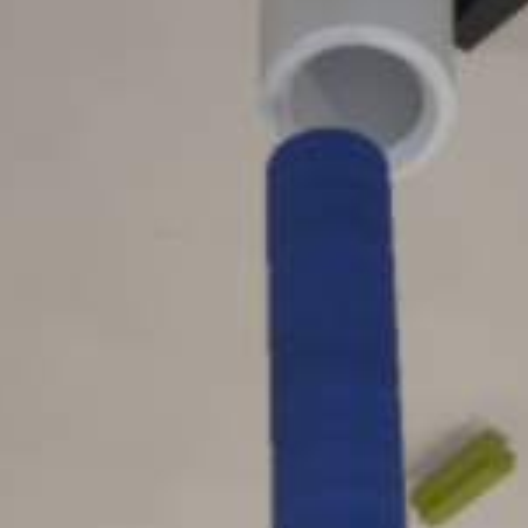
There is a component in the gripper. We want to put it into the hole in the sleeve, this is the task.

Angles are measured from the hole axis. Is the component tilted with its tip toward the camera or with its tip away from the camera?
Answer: It's tilted 2° with its tip toward the camera.
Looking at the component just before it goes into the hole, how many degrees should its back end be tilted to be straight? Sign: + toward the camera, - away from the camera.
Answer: +2°
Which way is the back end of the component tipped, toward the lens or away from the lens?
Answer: Away from the lens
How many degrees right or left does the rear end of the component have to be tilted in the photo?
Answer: 2° left.
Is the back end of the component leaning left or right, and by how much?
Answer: Right, 2°
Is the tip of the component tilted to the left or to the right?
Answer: The tip is tilted to the left.
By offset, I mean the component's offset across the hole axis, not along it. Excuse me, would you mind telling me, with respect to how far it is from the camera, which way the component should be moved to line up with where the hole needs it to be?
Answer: Nearer the camera
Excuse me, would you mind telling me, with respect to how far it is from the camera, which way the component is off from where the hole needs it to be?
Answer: Too far from the camera
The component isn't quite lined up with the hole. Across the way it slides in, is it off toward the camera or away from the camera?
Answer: away
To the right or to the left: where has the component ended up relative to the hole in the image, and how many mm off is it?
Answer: To the left, 3 mm
